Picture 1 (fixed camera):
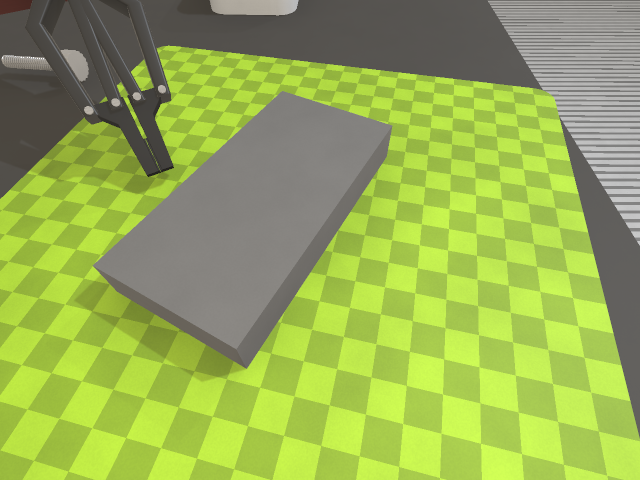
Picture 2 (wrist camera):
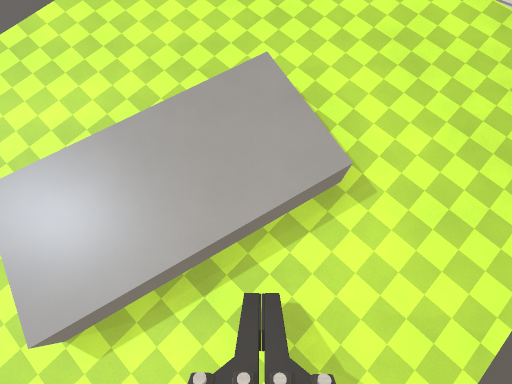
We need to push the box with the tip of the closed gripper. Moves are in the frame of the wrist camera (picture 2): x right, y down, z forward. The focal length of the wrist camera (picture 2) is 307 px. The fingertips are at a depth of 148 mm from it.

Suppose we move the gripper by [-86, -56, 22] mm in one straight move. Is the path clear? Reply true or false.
false

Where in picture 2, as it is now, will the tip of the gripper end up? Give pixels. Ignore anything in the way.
[105, 187]

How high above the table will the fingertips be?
10 mm

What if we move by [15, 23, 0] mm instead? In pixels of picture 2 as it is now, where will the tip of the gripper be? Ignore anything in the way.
[292, 352]

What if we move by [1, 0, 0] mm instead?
[263, 303]

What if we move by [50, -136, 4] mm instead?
[363, 25]
